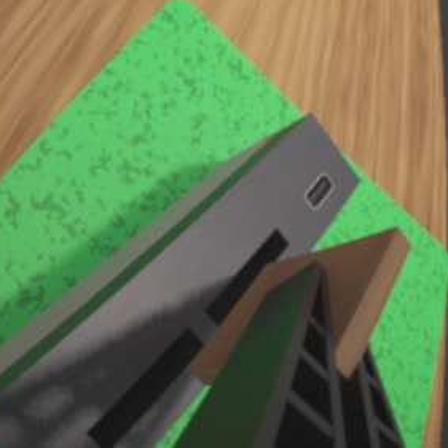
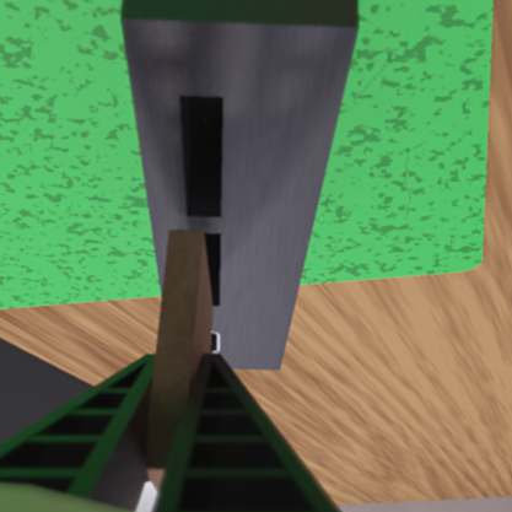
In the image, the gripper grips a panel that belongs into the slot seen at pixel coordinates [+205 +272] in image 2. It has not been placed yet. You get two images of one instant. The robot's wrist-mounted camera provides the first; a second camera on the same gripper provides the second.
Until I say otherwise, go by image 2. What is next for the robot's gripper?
Tilt the panel's tail end 2.4 deg right, pivoting on its leading end. Twist it 2.6 deg clockwise, as seen from its tail end. Shift the panel 2.5 mm right and 20.7 mm away from the camera. Then slide it straight in.
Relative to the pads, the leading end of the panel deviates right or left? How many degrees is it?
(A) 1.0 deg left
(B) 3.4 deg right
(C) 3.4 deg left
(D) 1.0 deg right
B
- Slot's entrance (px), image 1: [250, 274]
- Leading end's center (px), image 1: [237, 321]
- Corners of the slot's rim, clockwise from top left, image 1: [276, 227], [289, 244], [219, 329], [203, 309]
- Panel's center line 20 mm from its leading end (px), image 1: [292, 313]
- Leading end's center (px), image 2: [193, 274]
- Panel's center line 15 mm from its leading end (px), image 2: [187, 342]
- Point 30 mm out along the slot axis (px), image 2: [200, 396]
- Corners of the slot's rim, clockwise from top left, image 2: [187, 232], [221, 233], [220, 306], [192, 305]
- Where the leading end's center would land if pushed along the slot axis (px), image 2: [195, 231]
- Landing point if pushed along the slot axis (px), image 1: [214, 325]
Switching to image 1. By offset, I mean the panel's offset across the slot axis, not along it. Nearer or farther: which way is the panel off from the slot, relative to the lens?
Nearer
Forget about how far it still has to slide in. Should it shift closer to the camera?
No
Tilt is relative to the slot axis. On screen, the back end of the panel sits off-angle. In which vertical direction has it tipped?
Down
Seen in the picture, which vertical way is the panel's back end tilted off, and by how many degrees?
Down, 2.2°
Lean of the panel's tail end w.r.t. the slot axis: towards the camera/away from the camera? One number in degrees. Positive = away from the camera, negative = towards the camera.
1.1
